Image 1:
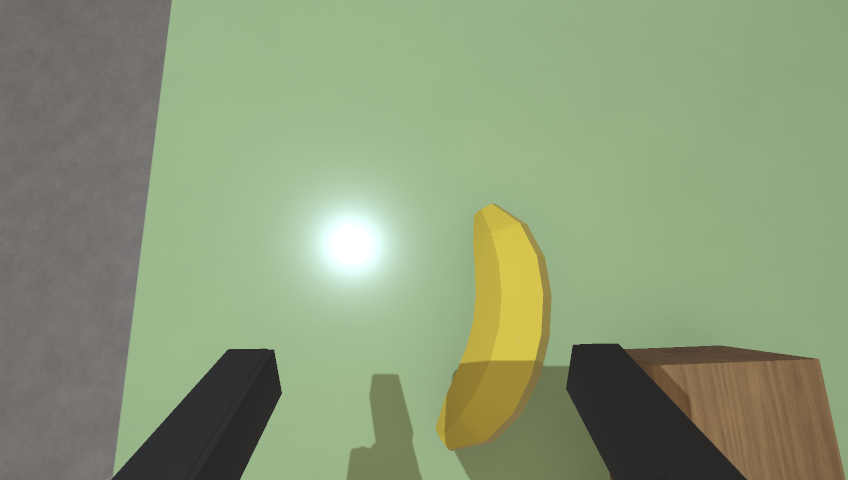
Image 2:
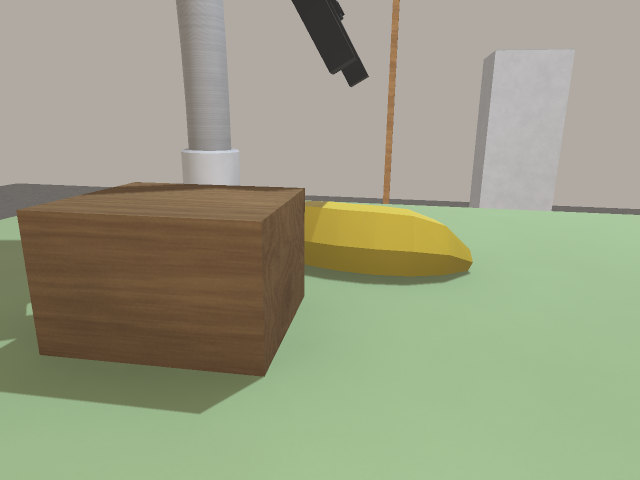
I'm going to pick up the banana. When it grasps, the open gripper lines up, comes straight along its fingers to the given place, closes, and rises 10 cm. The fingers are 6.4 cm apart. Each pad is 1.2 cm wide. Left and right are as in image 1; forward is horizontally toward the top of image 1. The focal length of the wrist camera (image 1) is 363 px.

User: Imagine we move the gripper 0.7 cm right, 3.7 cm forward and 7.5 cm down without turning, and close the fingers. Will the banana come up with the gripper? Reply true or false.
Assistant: false
